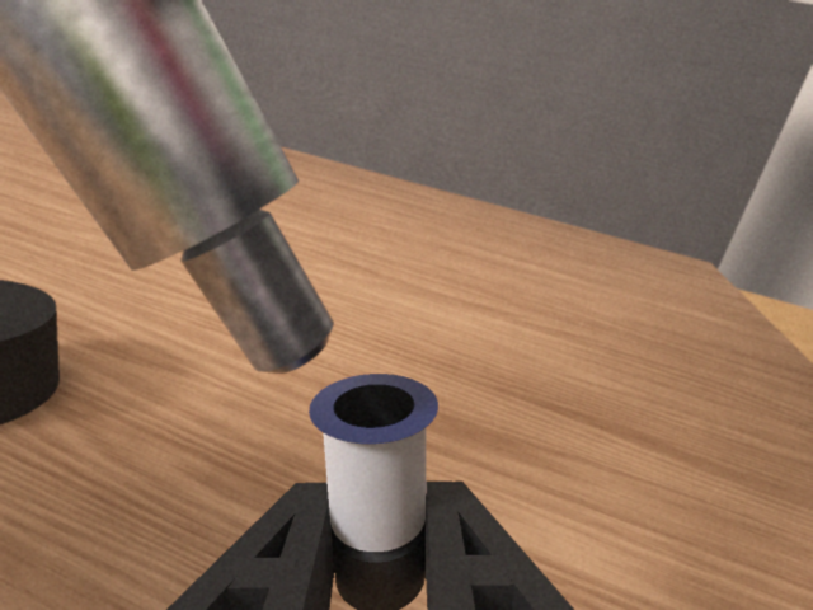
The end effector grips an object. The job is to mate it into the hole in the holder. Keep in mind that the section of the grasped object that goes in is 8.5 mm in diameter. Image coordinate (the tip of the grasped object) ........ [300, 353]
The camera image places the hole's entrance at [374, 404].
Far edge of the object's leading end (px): [301, 340]
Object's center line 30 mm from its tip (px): [95, 28]
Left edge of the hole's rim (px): [333, 408]
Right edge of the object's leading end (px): [328, 339]
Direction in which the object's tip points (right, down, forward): [0.42, 0.83, 0.37]
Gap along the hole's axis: 8.6 mm
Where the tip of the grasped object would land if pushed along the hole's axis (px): [307, 430]
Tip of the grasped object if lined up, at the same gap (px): [371, 332]
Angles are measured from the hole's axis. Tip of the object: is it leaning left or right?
Right.
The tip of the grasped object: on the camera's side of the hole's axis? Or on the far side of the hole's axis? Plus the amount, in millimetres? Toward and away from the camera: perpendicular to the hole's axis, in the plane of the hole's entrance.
Camera's side, 3.6 mm
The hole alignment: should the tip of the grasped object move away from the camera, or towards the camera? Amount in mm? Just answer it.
Away, 3.6 mm
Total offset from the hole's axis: 7.9 mm
